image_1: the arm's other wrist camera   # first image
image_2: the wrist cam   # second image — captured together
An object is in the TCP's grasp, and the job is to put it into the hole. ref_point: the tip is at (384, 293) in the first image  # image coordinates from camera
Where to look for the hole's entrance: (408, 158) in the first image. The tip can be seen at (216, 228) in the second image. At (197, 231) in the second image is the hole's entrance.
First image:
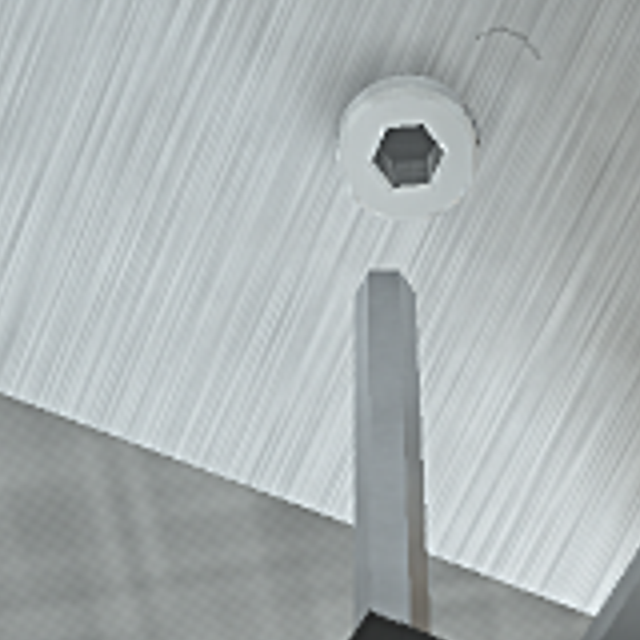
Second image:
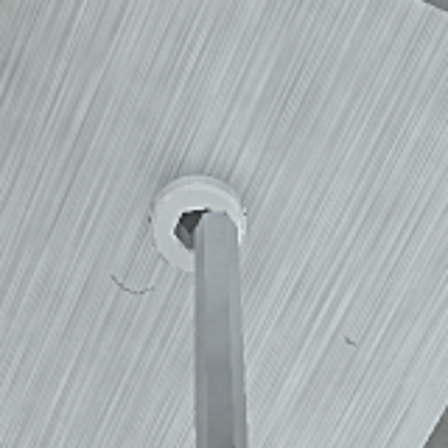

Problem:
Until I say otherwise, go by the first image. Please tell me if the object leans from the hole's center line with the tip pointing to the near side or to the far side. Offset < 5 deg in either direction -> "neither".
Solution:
neither
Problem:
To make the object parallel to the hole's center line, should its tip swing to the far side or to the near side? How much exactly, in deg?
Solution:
0 deg
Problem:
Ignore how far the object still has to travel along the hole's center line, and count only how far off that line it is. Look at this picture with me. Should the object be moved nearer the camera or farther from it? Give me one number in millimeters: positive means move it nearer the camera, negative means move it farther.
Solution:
+4.2 mm
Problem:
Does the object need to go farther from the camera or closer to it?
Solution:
Closer to the camera, by 4.2 mm.
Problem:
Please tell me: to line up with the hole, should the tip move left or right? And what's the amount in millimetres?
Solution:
1.6 mm right
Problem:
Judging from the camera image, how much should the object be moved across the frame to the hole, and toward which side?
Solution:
1.6 mm toward the right
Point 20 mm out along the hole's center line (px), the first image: (414, 308)
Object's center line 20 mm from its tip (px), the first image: (388, 464)
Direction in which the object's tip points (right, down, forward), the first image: [0.01, -0.55, 0.83]
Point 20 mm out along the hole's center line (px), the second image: (198, 343)
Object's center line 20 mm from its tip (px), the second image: (219, 347)
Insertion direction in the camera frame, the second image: [0.01, -0.55, 0.83]
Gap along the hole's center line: 8.8 mm
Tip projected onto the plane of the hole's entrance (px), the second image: (214, 183)
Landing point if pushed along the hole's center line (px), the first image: (383, 228)
